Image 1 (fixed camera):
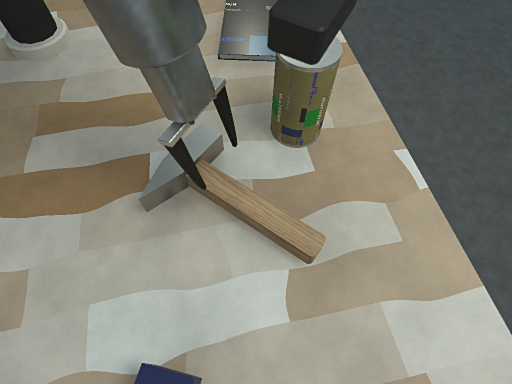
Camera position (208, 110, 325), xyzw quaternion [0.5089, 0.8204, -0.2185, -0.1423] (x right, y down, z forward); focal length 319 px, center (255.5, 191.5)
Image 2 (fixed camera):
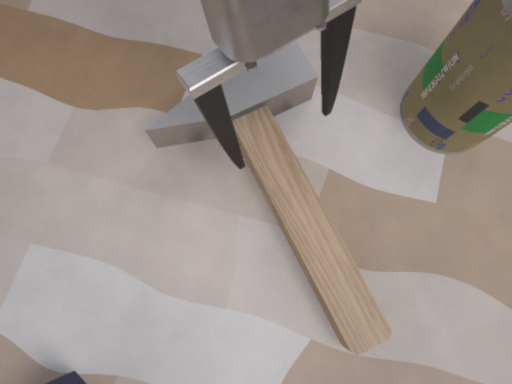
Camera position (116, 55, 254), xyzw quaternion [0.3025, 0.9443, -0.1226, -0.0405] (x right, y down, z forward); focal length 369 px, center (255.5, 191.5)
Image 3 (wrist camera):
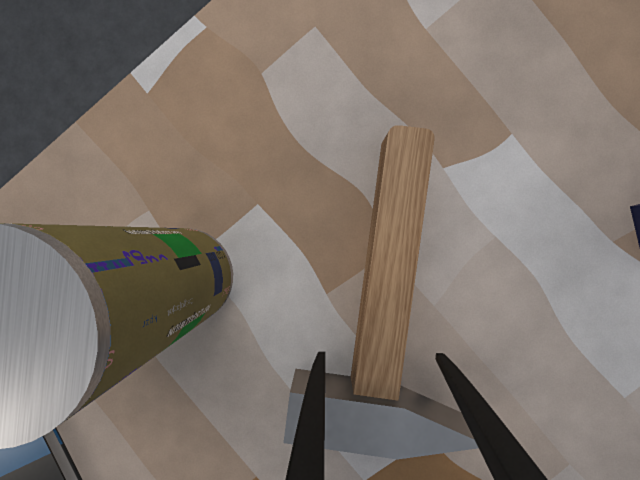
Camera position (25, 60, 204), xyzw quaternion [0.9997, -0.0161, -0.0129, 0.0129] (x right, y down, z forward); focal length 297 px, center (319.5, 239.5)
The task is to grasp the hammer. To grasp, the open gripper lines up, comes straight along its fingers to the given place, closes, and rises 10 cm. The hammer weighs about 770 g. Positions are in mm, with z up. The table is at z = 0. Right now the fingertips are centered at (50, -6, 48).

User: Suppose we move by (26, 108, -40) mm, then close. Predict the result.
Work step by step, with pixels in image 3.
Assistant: Open fingertips: (360, 165) and (449, 164)
Their height above the table: 7 mm
Way in: clear.
The fingers overlap it by 17 mm from their tips.
Width at the pads: 28 mm
Once gripped, the pads press on it about 10° from head-on.
Weight: about 770 g
Center of mass: (366, 400)
That's more twist than the pads can resist.
Answer: It swings in the fingers, since they grip too far from its center of mass.
